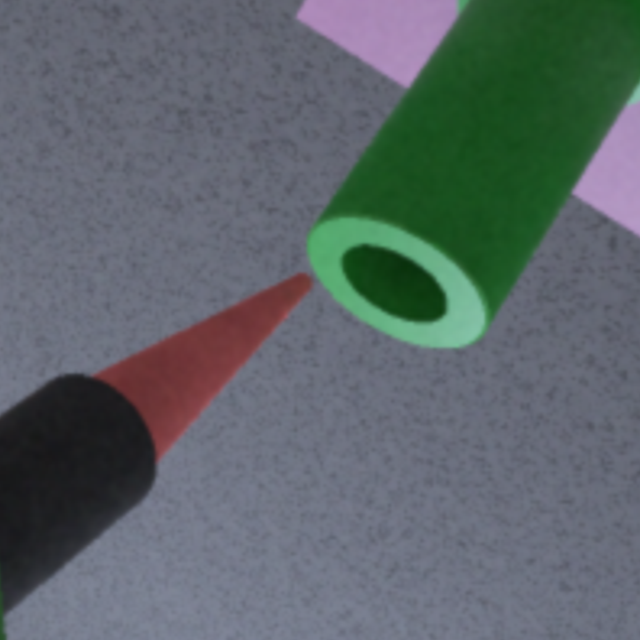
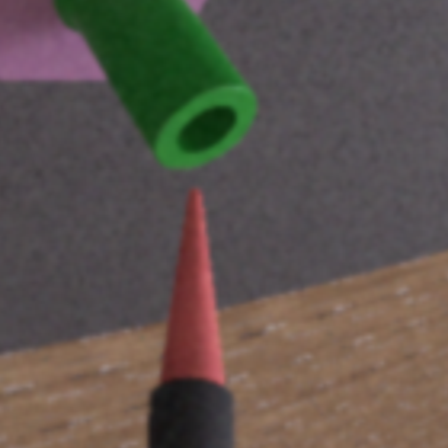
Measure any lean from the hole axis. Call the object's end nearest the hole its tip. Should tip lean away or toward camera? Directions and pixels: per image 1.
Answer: toward

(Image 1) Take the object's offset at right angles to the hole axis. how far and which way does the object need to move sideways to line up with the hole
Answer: 8.4 mm right

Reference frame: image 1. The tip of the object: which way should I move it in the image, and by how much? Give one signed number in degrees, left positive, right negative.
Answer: 9.7°

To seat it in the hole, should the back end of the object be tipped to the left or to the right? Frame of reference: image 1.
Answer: right

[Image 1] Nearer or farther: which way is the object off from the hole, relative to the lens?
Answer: Nearer

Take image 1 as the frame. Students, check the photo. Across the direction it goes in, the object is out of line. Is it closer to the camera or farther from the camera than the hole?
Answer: Closer

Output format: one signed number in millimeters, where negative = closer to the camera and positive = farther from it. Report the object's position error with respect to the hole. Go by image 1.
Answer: -3.7
